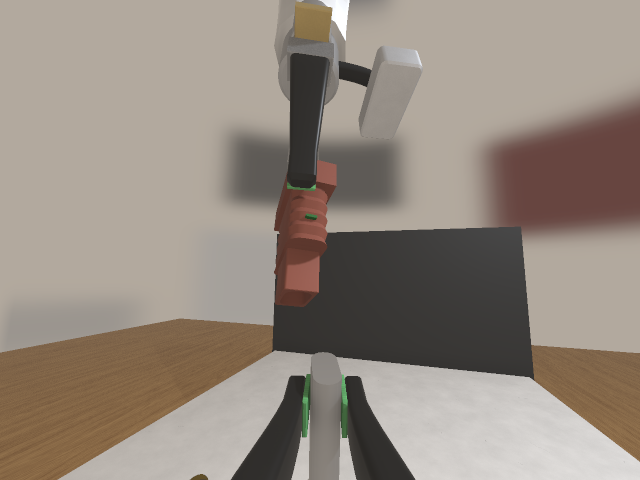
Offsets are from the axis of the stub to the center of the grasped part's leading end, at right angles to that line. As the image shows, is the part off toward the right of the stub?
No
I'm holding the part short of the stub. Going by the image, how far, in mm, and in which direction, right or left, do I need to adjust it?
14.9 mm, right
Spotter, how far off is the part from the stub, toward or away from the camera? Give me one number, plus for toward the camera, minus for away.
-21.6 mm
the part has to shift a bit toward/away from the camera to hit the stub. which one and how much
toward, 21.6 mm
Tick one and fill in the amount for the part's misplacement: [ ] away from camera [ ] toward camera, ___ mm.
Away from camera, 21.6 mm
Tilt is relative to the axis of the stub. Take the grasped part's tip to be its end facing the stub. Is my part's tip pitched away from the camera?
No.
